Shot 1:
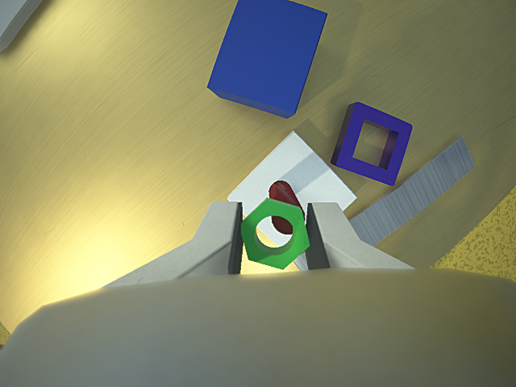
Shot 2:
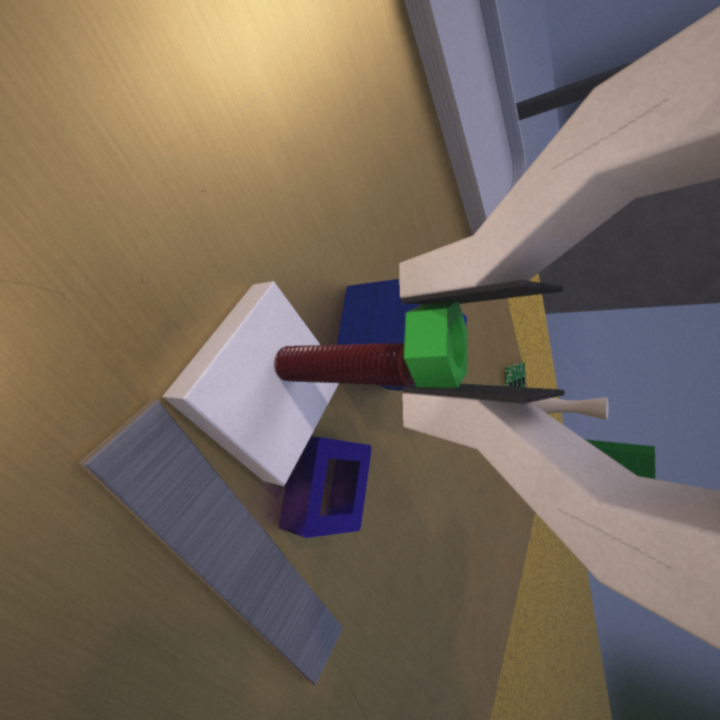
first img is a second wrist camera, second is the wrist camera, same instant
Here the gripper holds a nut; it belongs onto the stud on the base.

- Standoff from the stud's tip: 3.4 mm
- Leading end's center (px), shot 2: (418, 345)
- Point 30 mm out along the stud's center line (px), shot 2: (530, 364)
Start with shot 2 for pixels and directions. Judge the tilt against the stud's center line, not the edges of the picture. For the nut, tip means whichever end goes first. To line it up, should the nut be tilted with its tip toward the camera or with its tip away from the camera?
Tilt it 8° with its tip away from the camera.
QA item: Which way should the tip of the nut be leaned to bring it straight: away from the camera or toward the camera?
The tip should be leaned 8° away from the camera.
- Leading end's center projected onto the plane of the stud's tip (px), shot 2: (406, 345)
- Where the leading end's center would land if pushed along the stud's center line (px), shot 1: (274, 226)
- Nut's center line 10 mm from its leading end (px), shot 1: (274, 235)
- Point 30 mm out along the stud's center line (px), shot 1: (299, 254)
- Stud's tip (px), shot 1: (288, 219)
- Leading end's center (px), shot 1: (274, 229)
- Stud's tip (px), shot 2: (412, 364)
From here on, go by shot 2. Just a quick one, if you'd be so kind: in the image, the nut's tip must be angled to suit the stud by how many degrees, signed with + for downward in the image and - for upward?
-3°
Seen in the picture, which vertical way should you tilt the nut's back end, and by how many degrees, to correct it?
Down, 3°
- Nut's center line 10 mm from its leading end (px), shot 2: (457, 343)
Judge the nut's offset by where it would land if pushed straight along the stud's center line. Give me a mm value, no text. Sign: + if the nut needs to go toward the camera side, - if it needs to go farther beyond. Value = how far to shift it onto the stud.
-2.7
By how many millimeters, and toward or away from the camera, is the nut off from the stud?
2.7 mm toward the camera.
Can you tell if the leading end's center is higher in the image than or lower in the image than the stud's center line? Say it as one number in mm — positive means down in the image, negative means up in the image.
-4.8
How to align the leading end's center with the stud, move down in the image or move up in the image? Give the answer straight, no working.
Down
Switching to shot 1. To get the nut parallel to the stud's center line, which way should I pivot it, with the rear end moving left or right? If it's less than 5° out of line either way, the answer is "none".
none
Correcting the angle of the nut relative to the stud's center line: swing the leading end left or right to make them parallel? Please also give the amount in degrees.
0°
